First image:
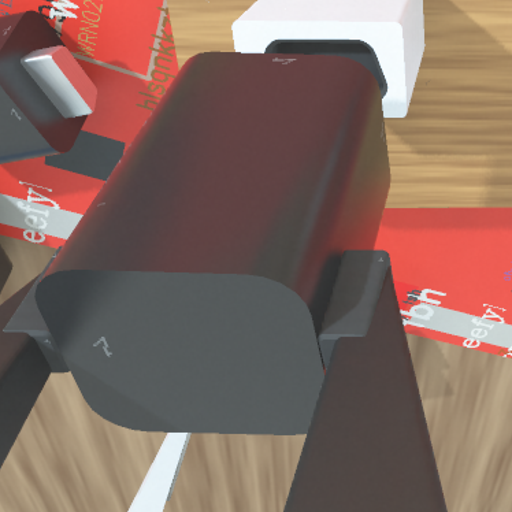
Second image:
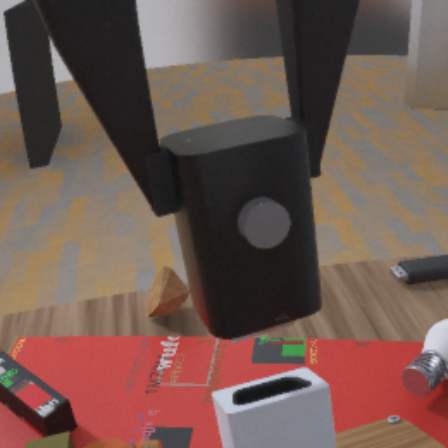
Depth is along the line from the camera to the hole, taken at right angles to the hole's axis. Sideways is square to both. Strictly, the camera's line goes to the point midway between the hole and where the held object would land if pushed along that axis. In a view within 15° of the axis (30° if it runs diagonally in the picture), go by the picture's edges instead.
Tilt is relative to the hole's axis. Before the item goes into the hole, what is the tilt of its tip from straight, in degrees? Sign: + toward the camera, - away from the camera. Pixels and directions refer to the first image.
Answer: +14°
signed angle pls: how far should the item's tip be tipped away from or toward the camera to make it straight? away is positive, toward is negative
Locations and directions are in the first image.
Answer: +14°
